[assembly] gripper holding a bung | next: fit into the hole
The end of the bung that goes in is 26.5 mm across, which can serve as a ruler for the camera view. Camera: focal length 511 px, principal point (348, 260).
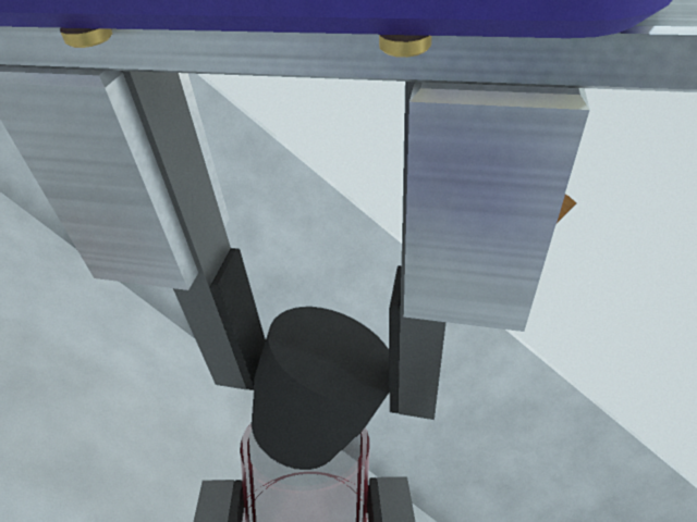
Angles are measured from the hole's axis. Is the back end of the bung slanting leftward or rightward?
It slants rightward.
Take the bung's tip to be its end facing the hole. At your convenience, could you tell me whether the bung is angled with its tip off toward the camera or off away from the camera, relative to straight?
Away
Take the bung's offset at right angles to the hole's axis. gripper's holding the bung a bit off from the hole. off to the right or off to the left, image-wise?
to the left
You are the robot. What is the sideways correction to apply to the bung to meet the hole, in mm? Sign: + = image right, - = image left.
+2 mm
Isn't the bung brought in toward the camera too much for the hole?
Yes
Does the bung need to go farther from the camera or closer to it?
Farther from the camera, by 2 mm.
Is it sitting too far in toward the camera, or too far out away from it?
Too far in toward the camera
